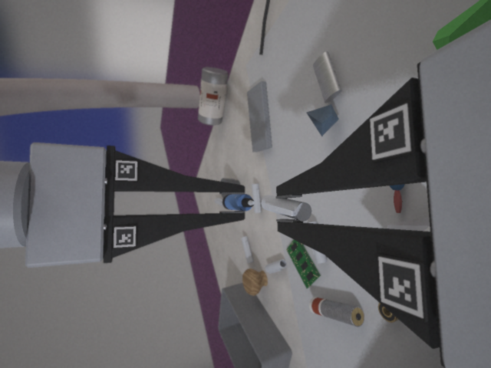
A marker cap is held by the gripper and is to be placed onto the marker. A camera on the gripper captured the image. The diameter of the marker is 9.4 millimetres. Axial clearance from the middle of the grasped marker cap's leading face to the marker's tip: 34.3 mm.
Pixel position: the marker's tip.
[253, 202]
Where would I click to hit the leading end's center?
[267, 202]
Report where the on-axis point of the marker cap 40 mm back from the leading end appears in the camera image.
[297, 210]
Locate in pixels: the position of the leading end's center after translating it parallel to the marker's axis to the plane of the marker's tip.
[250, 201]
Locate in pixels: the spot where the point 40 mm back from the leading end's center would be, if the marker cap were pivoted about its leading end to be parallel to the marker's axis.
[296, 203]
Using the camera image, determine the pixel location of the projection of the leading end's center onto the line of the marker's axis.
[272, 203]
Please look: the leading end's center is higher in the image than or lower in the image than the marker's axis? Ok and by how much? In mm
Higher, 0.7 mm
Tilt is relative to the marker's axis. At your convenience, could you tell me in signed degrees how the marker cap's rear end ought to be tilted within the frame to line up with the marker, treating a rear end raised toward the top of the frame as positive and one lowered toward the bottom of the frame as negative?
+6.5°
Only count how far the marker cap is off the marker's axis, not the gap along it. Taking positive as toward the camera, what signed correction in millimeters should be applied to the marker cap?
-3.7 mm
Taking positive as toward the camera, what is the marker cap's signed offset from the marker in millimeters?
+3.7 mm
